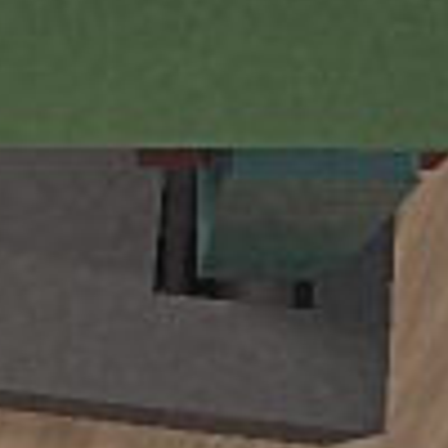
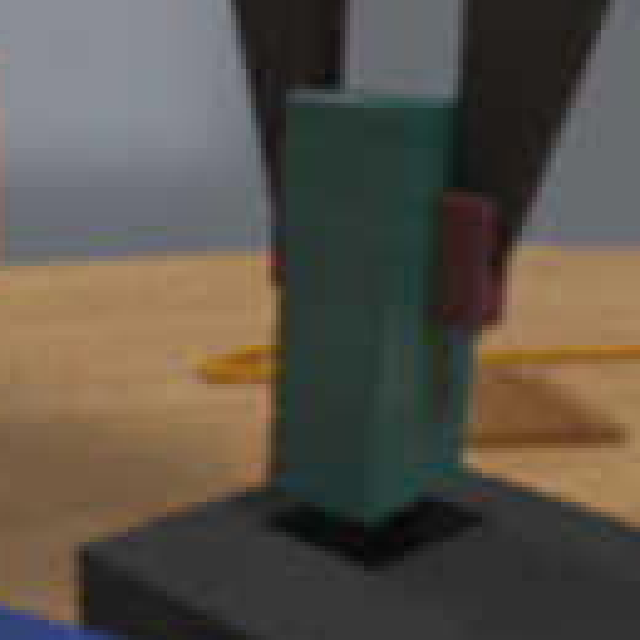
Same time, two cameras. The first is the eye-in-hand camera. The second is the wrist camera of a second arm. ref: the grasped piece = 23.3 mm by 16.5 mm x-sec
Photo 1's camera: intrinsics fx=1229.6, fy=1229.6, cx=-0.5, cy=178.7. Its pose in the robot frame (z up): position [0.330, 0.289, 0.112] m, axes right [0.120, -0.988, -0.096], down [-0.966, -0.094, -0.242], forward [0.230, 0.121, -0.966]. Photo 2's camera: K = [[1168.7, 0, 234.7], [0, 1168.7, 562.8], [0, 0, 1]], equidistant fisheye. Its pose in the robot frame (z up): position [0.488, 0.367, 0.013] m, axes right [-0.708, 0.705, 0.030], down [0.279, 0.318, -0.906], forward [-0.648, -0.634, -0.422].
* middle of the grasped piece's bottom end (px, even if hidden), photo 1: [262, 191]
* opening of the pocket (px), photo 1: [240, 199]
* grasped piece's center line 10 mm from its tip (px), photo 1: [270, 172]
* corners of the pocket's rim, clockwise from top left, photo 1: [171, 94], [325, 107], [312, 309], [152, 293]
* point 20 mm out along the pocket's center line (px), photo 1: [255, 160]
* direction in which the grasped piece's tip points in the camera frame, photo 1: [0.11, 0.24, 0.96]
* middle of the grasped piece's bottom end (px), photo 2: [365, 488]
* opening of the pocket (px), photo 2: [378, 520]
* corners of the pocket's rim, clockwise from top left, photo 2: [255, 523], [381, 477], [495, 517], [374, 572]
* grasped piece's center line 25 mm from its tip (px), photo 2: [380, 310]
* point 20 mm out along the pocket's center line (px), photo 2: [389, 380]
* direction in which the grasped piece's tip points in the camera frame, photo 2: [-0.04, 0.90, 0.43]
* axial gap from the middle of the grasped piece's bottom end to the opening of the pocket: 4.1 mm
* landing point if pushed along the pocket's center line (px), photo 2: [363, 515]
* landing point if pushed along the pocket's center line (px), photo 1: [258, 198]
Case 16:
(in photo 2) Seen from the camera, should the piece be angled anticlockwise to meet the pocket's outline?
No
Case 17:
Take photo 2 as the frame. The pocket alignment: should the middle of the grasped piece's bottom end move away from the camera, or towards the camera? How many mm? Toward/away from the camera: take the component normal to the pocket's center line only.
1.2 mm towards
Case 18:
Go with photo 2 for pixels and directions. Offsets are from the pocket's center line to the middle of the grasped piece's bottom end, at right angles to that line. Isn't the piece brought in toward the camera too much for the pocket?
No
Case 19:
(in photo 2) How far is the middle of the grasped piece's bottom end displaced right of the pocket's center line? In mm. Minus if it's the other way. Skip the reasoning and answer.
-2.2
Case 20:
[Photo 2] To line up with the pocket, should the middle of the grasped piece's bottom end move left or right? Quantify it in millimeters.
2.2 mm right
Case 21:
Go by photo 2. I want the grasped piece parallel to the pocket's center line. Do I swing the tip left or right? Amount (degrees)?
1° right
